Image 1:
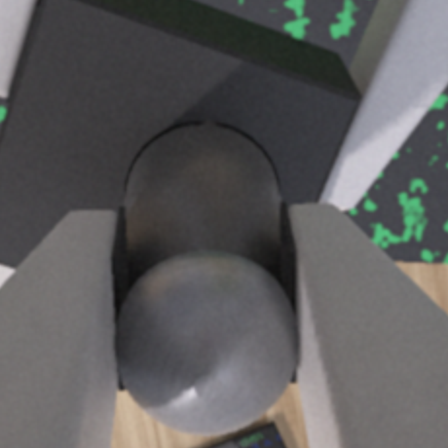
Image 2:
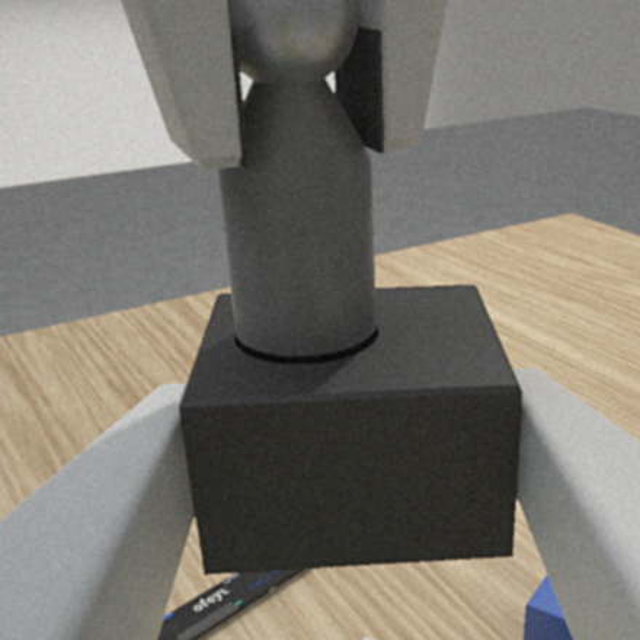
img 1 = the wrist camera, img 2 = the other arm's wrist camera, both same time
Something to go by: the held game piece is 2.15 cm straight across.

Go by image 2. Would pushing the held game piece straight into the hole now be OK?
Yes. It's lined up and straight, so slide it straight in.
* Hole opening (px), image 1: [202, 194]
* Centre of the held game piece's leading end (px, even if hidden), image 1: [202, 196]
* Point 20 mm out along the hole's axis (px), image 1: [204, 248]
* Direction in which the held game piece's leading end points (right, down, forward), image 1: [-0.08, -0.34, 0.94]
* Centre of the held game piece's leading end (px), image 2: [306, 328]
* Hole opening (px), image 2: [307, 333]
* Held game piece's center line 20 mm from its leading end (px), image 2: [297, 199]
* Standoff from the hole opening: 1 mm
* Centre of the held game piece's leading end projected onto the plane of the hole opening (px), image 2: [307, 333]
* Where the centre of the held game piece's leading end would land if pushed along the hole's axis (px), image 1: [202, 194]
